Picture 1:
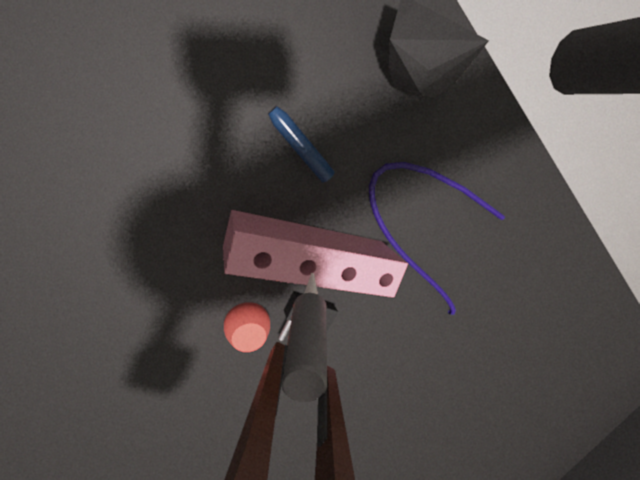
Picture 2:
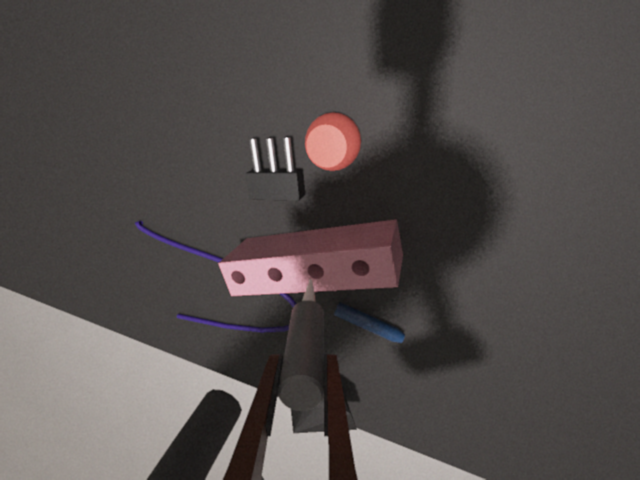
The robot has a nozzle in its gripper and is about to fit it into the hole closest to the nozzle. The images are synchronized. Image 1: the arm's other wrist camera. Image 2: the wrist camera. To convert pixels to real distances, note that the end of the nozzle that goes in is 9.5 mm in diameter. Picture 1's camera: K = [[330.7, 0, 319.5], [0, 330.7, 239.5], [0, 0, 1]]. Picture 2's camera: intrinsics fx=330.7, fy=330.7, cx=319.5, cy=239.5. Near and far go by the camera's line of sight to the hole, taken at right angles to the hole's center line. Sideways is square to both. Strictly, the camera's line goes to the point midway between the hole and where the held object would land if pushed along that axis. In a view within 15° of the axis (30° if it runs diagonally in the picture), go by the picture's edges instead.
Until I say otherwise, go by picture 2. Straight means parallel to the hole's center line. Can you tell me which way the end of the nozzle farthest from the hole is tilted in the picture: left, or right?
Right

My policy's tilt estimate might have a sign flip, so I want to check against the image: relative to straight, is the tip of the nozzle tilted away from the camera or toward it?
The tip is tilted away from the camera.
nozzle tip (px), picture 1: (312, 274)
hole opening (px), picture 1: (308, 267)
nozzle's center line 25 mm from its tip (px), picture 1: (310, 295)
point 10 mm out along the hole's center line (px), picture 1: (312, 275)
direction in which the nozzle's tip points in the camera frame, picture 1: [0.01, -0.33, 0.94]
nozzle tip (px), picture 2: (310, 280)
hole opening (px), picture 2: (315, 271)
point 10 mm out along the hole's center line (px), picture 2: (310, 280)
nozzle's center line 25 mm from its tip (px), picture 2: (308, 301)
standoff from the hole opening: 10 mm
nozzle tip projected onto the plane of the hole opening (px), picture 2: (315, 272)
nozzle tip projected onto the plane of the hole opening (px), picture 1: (308, 267)

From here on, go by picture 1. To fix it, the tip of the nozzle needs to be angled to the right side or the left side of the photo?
It needs to be angled to the left side.

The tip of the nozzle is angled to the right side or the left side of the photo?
It is angled to the right side.

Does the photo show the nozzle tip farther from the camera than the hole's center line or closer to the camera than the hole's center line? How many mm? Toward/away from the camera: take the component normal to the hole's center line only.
0 mm

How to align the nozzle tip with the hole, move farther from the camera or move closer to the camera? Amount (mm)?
0 mm
